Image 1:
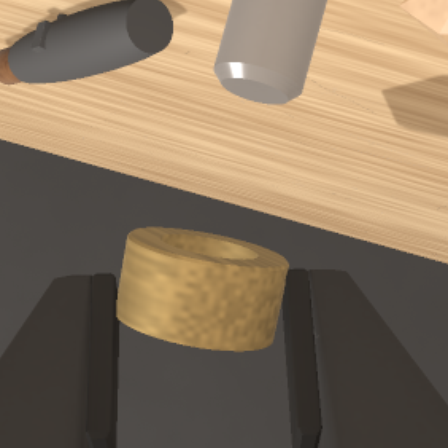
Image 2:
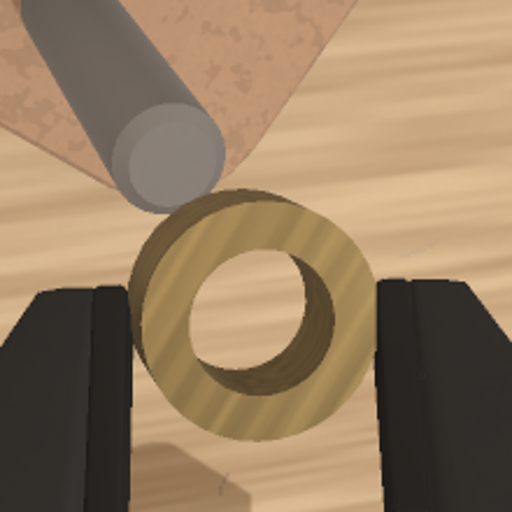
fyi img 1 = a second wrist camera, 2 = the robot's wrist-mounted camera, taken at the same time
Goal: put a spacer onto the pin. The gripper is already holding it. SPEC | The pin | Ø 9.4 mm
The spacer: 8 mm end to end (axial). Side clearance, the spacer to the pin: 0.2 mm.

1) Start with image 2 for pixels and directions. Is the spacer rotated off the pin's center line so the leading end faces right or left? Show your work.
Leading end at [238, 302]
10 mm back along its center line: [269, 329]
If it were straight, that would be at [283, 371]
The difference has a component of 12.2 px left
At about 14.8 px/mm, that's 12.2 / 14.8 = 0.8 mm
Its back end leans asin(0.8 / 10) = 5° that way, so its leading end points right
So: right
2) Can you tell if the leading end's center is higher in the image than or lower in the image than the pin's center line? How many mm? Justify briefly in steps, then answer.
Leading end at [238, 302], pin at [172, 165]
Gap along the axis ≈ 16.9 mm
Pushed straight on, it lands at [177, 207]
Its miss has a component of 42.4 px down in the image
Scale that way ≈ 11.62 px/mm
Offset = 42.4 / 11.62 = 3.6 mm
So: 3.6 mm lower
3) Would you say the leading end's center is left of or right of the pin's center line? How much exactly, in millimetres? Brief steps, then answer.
Leading end at [238, 302], pin at [172, 165]
Gap along the axis ≈ 16.9 mm
Pushed straight on, it lands at [177, 207]
Its miss has a component of 3.5 px right
Scale that way ≈ 12.22 px/mm
Offset = 3.5 / 12.22 = 0.3 mm
So: 0.3 mm right
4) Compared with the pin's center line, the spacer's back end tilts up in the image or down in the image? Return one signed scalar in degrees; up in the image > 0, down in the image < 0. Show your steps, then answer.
Leading end at [238, 302]
10 mm back along its center line: [269, 329]
If it were straight, that would be at [283, 371]
The difference has a component of 39.8 px up in the image
At about 13.35 px/mm, that's 39.8 / 13.35 = 3.0 mm
Its back end leans asin(3.0 / 10) = 17° that way, so its leading end points down in the image
So: 17
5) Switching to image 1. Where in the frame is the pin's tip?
[254, 91]
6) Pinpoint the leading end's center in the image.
[209, 246]
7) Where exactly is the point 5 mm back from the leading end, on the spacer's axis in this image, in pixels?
[199, 295]
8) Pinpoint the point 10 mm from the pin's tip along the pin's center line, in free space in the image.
[228, 185]
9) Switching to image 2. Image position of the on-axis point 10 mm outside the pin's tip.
[207, 216]
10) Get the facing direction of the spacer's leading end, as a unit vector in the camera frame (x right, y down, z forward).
[-0.19, -0.24, 0.95]
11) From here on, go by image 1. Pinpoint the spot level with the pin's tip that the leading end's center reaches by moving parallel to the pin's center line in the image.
[254, 80]
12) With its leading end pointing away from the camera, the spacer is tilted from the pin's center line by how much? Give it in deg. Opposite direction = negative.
-17
